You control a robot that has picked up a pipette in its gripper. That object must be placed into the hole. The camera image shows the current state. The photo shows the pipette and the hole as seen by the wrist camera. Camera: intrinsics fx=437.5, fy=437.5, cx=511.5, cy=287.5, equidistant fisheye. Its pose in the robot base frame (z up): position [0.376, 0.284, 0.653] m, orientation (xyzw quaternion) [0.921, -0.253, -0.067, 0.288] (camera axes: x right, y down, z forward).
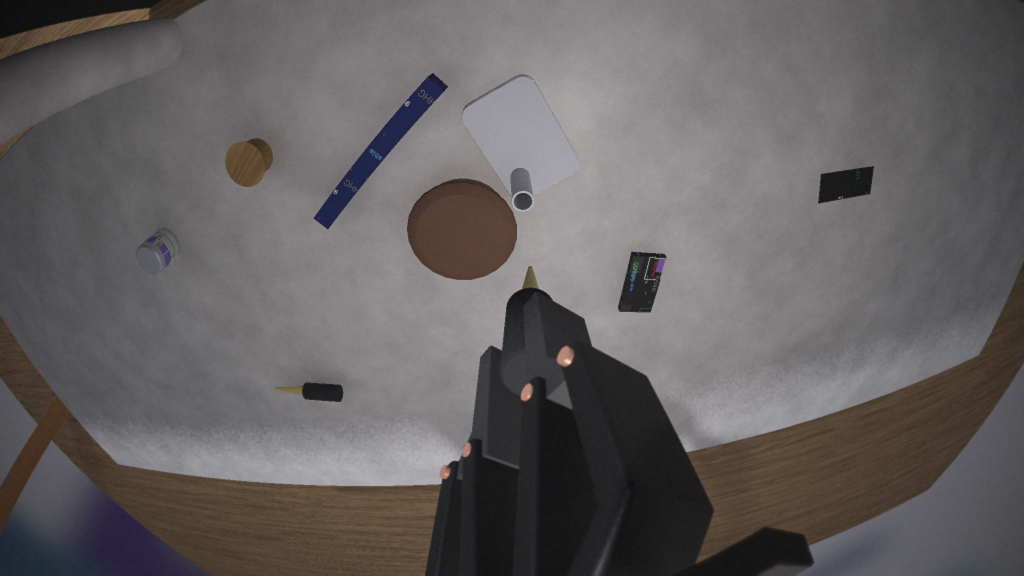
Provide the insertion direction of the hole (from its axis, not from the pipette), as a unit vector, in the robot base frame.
[0.00, 0.00, -1.00]
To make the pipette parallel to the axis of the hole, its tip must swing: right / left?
left
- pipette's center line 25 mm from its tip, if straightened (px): [533, 297]
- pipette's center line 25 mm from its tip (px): [530, 290]
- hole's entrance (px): [523, 201]
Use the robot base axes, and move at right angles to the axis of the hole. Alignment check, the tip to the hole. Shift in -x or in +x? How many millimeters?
+x, 0.2 mm
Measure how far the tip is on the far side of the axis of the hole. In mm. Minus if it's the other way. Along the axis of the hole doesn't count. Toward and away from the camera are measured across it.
0.2
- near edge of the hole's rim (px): [522, 192]
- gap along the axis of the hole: 83.2 mm
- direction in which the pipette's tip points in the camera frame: [0.04, -0.44, 0.90]
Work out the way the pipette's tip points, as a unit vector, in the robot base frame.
[-0.03, -0.16, -0.99]
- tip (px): [530, 267]
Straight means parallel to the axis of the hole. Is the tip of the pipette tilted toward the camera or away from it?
away
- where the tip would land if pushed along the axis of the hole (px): [522, 201]
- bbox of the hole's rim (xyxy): [513, 192, 532, 209]
